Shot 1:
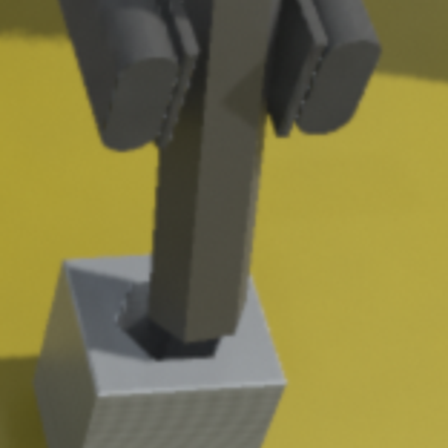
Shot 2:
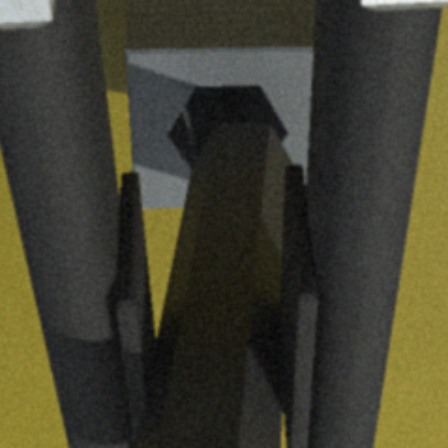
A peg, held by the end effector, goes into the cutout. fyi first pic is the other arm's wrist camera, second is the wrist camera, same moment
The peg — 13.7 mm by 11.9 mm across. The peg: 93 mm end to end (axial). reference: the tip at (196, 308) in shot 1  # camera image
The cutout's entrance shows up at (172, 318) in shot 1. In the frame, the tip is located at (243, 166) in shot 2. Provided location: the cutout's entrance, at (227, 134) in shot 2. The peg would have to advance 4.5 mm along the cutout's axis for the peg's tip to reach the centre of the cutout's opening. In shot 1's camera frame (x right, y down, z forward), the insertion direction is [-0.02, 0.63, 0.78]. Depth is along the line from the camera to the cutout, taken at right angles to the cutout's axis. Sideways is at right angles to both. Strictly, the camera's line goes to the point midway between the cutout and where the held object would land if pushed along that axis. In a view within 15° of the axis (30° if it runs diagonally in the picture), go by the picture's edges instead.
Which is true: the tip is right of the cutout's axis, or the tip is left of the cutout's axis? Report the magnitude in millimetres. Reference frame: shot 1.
right, 3 mm

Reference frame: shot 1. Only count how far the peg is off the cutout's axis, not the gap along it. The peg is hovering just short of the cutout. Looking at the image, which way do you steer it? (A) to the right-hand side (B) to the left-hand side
B

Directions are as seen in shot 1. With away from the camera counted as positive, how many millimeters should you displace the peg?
1 mm

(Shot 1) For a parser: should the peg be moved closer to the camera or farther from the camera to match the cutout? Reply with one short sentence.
It should be moved farther from the camera.

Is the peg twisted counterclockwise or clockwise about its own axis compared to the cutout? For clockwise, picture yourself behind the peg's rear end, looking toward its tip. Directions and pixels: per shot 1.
counterclockwise

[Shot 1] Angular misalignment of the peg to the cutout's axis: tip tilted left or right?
right

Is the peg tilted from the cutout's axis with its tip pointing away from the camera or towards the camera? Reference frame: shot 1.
towards

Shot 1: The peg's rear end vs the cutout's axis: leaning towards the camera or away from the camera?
away

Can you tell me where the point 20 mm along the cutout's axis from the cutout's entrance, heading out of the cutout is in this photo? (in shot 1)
(202, 224)

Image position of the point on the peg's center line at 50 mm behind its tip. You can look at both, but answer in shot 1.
(223, 8)

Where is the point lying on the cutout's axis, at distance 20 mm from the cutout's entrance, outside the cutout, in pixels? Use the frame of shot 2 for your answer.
(232, 228)

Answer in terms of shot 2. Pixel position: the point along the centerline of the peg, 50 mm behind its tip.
(213, 399)

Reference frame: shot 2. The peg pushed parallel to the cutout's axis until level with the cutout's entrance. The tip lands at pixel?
(242, 147)

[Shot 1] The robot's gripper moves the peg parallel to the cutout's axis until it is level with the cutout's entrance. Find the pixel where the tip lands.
(190, 328)

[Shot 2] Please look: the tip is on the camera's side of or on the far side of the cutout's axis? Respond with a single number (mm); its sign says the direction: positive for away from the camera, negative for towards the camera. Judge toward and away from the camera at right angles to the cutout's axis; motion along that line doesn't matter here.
2

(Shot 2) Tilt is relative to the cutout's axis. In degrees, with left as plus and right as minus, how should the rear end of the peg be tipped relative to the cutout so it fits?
-5.3°

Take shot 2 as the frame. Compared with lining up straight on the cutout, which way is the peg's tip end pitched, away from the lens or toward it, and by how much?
Away from the lens, 8.6°

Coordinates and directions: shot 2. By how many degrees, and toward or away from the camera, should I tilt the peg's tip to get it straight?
8.6 degrees, toward the camera.
